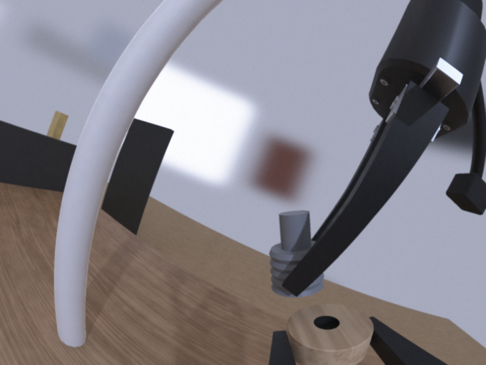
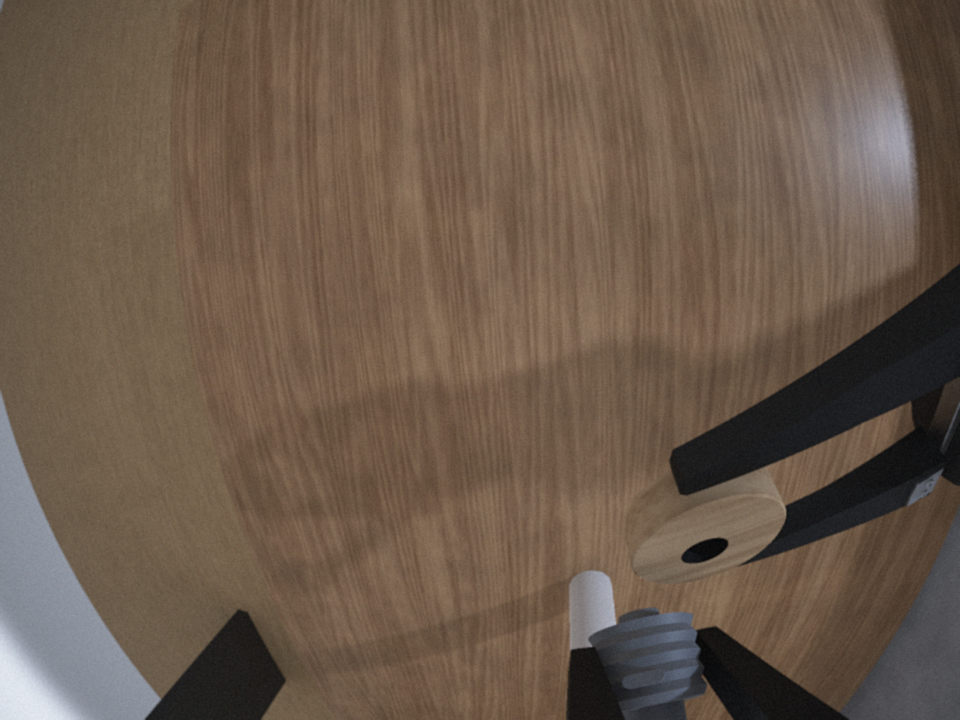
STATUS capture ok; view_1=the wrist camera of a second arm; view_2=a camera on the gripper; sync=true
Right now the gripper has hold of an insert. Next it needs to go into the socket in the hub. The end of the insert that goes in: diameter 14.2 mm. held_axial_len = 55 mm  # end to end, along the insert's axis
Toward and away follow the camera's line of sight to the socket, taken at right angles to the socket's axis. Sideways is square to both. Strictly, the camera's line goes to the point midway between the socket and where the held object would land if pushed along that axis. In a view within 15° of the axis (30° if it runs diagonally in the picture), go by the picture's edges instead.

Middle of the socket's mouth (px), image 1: x=326, y=322
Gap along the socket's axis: 11 mm
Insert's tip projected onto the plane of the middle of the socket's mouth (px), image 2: x=634, y=587
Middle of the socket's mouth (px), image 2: x=705, y=551
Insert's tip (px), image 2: x=638, y=614
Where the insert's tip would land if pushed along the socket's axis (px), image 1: x=296, y=305
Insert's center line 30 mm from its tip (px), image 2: x=651, y=698
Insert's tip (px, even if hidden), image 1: x=297, y=292
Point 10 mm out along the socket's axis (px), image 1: x=328, y=308
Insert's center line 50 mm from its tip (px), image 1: x=294, y=220
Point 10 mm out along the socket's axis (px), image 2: x=712, y=578
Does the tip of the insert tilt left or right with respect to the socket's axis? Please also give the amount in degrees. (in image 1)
Right, 5 degrees
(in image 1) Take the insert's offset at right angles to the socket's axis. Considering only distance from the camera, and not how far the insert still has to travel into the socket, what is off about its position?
It is too far from the camera
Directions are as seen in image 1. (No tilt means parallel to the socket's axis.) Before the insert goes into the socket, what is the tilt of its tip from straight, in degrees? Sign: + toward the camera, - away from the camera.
-2°
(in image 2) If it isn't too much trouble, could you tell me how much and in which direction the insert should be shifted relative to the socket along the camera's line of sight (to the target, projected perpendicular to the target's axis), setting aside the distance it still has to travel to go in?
13 mm toward the camera
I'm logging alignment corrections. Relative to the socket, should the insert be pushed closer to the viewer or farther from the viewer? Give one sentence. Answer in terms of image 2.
It should be pushed closer to the viewer.
